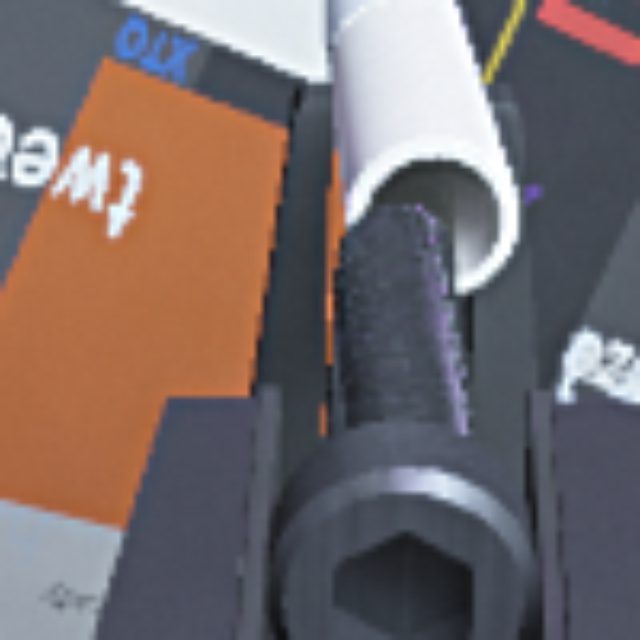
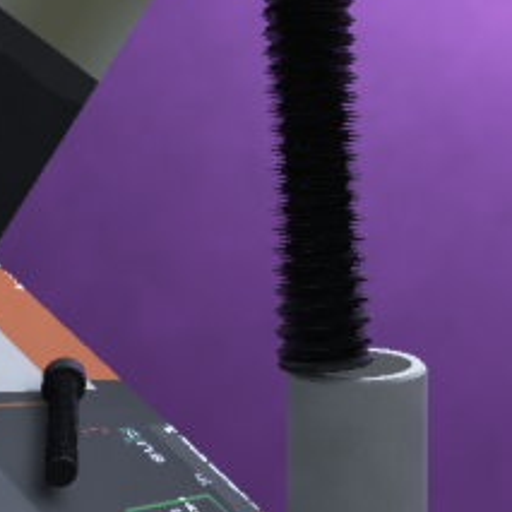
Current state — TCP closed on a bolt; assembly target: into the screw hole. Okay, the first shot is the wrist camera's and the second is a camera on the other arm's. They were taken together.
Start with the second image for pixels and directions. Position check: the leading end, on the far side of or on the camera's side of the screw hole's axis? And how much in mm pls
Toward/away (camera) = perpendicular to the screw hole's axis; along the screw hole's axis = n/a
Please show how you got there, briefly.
The second image: leading end at (325, 365), screw hole at (356, 363)
The first image: leading end at (395, 259), screw hole at (433, 220)
Let g be the gap along the axis, d the offset away from the second image's camera, and s the offset to the right in the second image
s ≈ -3.1 mm
In the second image it looks -0.2 mm out along the axis: 0.97 g + 0.24 d = -0.2
In the first image it looks 2.4 mm out along the axis: 0.35 g - 0.91 d + 0.21 s = 2.4
Solving: g = 0.6 mm, d = -3.1 mm
So: 3.1 mm to the camera's side
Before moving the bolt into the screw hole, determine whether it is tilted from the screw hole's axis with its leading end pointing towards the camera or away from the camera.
towards
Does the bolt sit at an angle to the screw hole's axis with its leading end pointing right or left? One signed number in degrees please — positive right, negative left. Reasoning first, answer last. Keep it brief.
Leading end at (325, 365)
30 mm back along its center line: (310, 64)
If it were straight, that would be at (326, 62)
The difference has a component of 16.5 px left
At about 9.82 px/mm, that's 16.5 / 9.82 = 1.7 mm
Its rear end leans asin(1.7 / 30) = 3° that way, so its leading end points right
So: 3
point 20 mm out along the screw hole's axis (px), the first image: (453, 313)
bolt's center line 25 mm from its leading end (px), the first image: (397, 356)
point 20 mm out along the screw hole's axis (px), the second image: (356, 165)
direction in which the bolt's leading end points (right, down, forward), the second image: [0.06, 0.99, -0.15]
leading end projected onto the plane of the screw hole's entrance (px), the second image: (325, 371)
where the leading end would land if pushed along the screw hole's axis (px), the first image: (394, 256)
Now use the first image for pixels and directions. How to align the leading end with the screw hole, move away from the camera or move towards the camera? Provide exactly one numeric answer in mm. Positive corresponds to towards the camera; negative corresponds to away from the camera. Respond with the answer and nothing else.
2.4
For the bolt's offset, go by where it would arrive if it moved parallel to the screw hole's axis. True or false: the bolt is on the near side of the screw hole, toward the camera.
False
